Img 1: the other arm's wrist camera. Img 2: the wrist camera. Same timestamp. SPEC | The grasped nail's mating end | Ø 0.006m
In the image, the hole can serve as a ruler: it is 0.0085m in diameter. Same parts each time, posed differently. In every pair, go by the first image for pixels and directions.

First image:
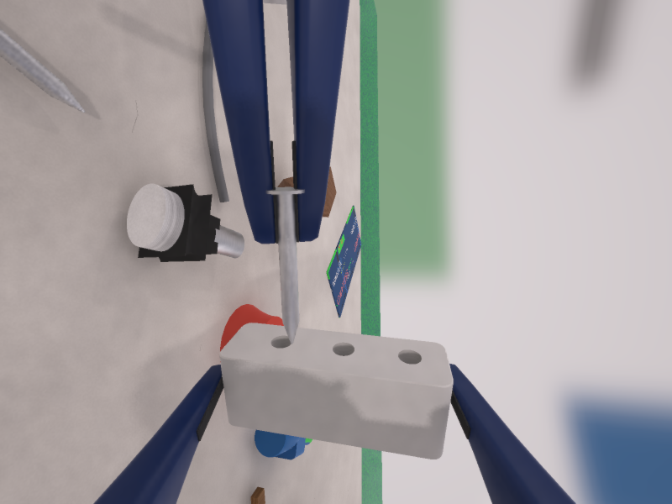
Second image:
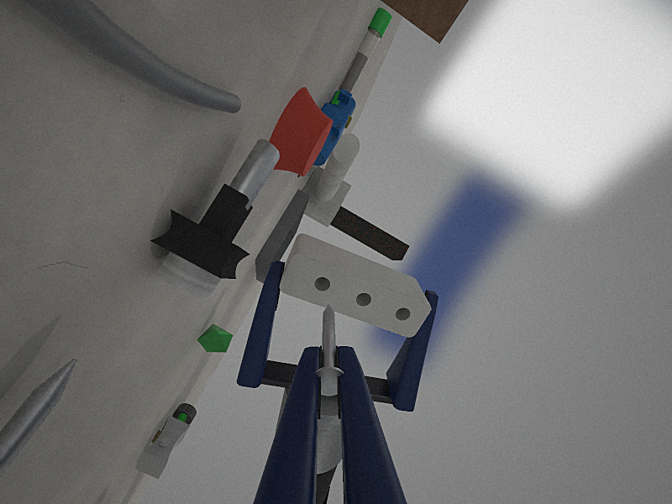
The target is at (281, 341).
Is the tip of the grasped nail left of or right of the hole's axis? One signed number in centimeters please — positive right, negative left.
0.4
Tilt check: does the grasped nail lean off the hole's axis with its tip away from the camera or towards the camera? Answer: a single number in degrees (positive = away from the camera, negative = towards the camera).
-2
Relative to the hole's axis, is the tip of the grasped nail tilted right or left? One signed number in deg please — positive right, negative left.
0
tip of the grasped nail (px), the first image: (292, 343)

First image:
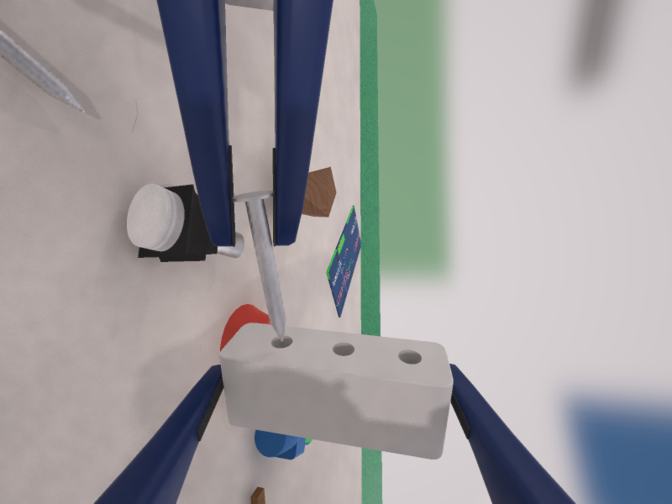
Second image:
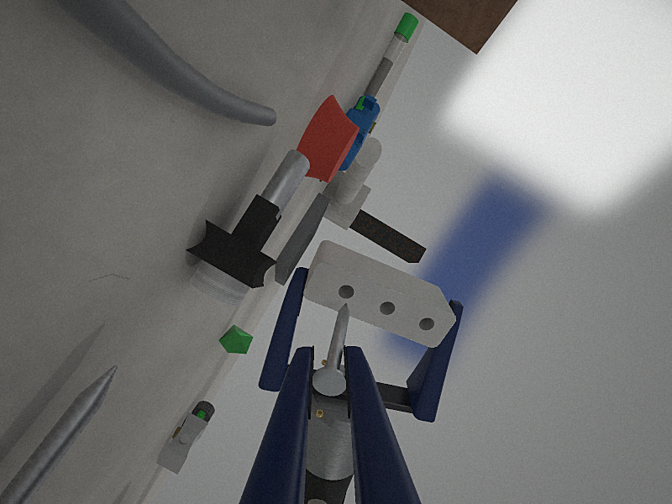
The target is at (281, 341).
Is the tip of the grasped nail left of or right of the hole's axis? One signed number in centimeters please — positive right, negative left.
0.0
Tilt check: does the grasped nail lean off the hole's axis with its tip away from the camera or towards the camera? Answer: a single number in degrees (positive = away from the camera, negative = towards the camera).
0
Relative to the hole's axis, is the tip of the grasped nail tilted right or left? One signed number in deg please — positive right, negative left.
7
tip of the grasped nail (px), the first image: (282, 340)

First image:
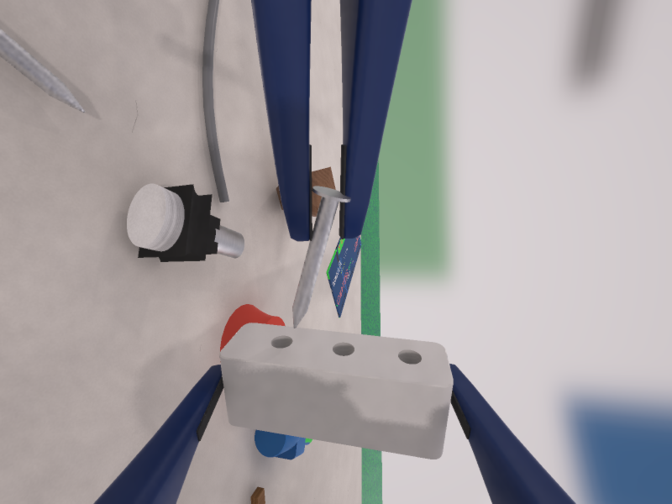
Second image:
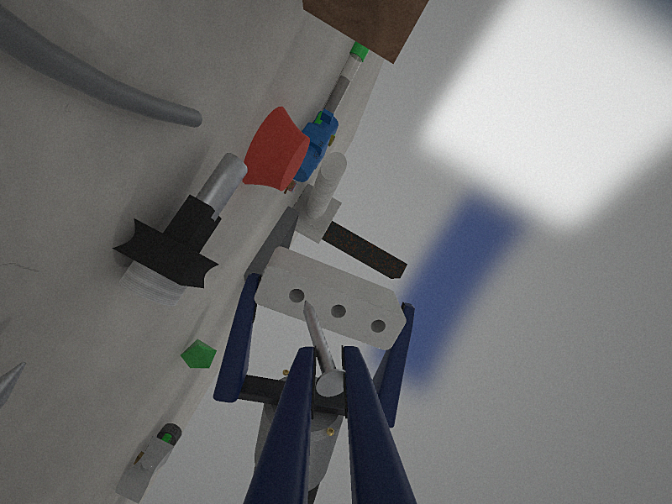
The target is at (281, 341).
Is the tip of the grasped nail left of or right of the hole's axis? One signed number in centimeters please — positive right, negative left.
0.5
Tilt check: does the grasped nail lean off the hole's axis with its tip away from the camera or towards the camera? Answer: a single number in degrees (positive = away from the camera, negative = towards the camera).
6
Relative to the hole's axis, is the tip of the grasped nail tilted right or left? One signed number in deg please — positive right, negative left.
-15
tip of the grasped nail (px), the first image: (294, 327)
